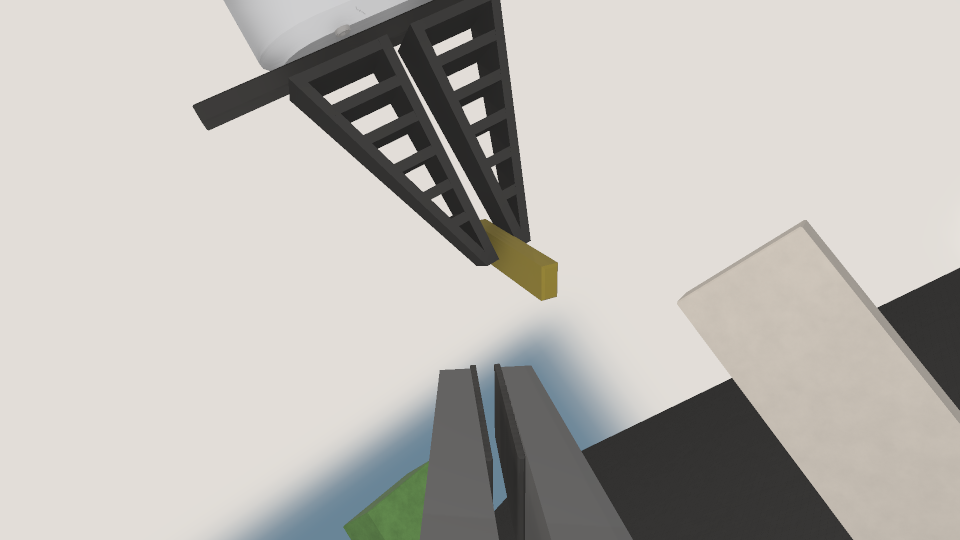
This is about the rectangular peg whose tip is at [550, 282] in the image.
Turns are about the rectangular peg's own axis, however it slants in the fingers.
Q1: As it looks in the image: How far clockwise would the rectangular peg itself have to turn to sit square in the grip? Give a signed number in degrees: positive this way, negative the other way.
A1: -18

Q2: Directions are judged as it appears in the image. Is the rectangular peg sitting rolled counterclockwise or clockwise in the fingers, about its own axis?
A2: Clockwise

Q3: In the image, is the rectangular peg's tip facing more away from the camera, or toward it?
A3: Toward

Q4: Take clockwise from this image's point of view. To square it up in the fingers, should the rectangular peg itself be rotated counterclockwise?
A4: Yes
